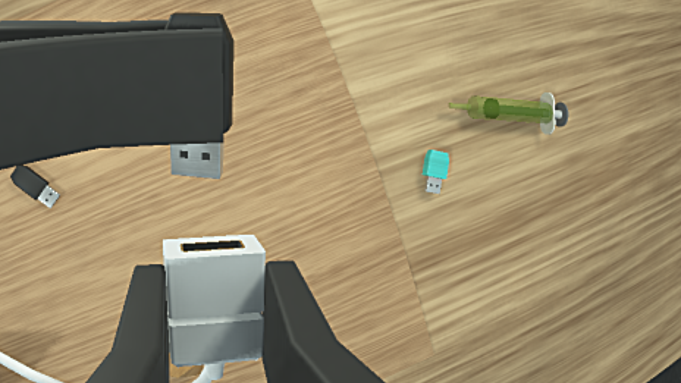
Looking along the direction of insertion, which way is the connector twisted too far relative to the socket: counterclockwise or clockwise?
clockwise

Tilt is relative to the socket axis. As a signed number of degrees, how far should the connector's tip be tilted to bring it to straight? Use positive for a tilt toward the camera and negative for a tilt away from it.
+14°

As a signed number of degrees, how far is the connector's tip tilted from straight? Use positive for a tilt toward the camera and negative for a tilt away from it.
-14°

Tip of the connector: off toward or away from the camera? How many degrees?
Away, 14°

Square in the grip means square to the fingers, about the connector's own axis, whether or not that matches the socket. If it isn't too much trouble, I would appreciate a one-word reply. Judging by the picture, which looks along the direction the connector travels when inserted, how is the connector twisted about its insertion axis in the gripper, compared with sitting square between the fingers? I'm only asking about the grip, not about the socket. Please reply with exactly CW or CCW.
CW

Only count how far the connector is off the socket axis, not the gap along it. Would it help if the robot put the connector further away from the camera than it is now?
No

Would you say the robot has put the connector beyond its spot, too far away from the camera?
Yes

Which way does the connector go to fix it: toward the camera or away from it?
Toward the camera, 22 mm.

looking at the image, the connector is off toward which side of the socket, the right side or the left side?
the left side

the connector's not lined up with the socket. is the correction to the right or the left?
to the right
